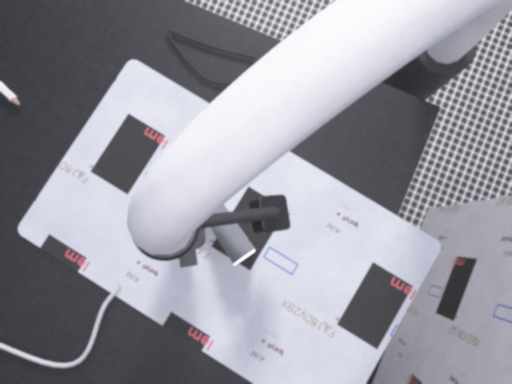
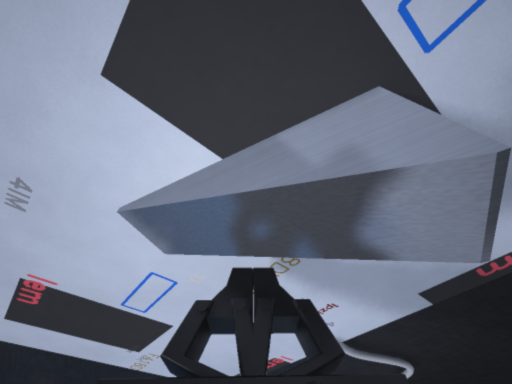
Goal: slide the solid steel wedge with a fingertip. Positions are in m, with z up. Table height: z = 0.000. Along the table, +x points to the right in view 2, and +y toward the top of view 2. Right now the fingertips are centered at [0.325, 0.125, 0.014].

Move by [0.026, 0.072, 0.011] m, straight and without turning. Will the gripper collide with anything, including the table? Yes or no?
Yes

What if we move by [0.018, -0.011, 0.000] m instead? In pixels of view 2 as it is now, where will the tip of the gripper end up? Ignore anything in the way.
[287, 289]
